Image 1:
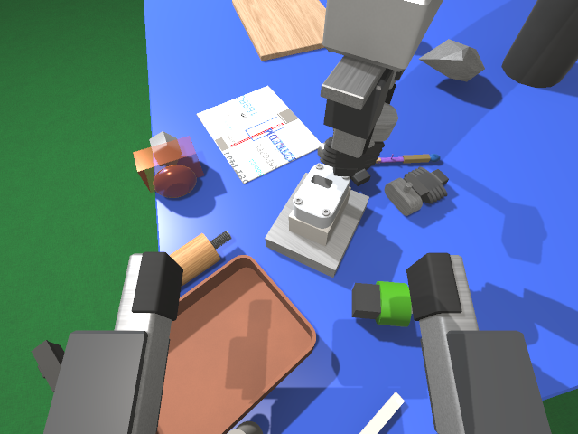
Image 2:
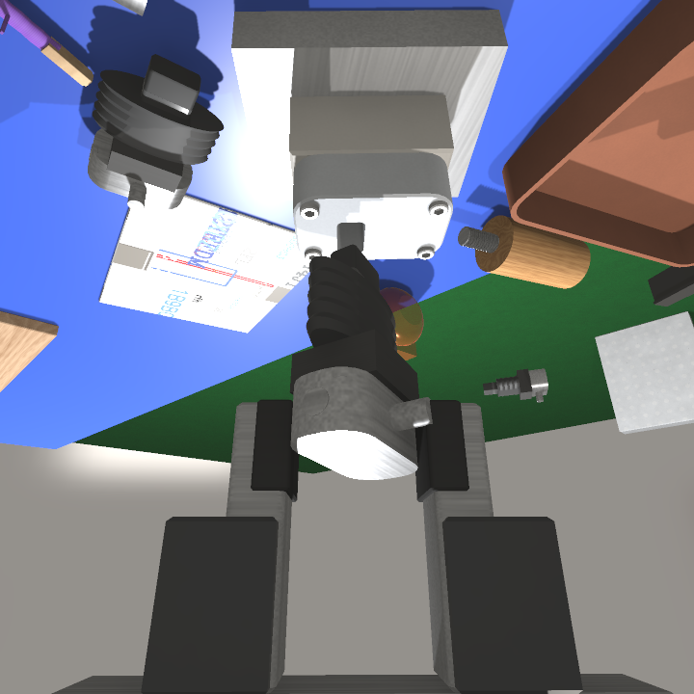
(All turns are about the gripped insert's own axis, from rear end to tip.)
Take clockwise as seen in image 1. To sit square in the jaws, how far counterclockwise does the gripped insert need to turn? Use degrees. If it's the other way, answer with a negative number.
-31
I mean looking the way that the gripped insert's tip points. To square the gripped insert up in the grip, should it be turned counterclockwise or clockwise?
clockwise
